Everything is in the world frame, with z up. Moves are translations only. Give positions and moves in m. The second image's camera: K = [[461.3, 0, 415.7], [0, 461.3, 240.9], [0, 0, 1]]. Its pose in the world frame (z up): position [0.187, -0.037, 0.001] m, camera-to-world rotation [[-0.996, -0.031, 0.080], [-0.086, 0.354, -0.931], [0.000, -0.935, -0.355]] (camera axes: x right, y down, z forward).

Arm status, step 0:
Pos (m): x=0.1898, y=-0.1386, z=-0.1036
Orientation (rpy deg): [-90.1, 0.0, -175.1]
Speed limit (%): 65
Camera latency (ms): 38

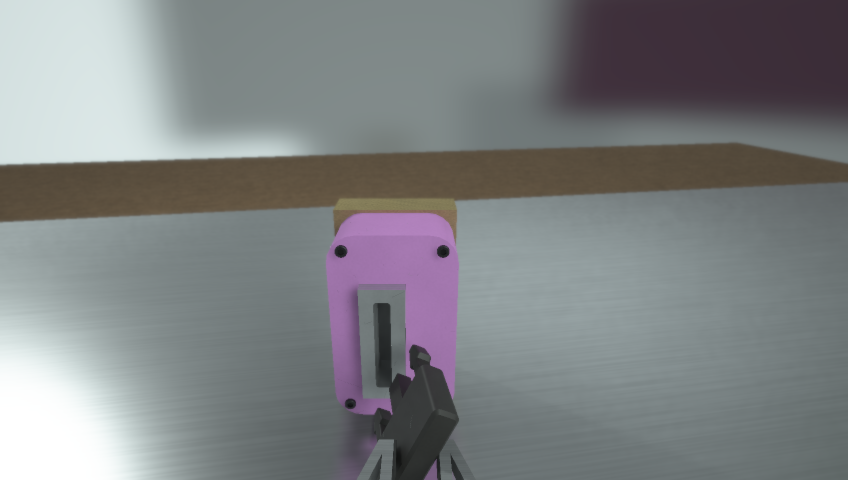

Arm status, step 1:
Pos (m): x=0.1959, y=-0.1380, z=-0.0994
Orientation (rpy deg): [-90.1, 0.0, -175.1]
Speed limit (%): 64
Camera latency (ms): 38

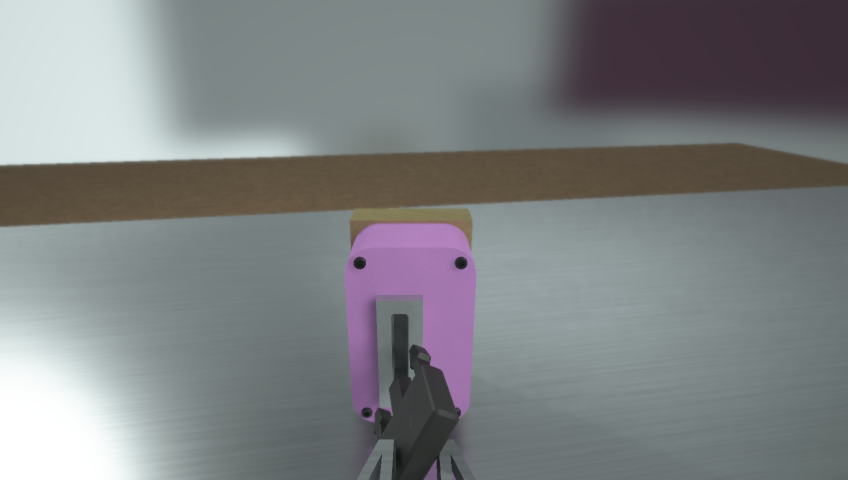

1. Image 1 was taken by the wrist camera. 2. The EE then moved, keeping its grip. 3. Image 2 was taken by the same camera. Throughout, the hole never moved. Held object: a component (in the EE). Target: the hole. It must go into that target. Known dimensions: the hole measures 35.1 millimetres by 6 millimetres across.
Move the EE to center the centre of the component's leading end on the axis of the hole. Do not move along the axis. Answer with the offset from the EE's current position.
x=-0.0001, y=0.0000, z=0.0059
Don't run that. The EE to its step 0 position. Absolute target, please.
x=0.1898, y=-0.1386, z=-0.1036
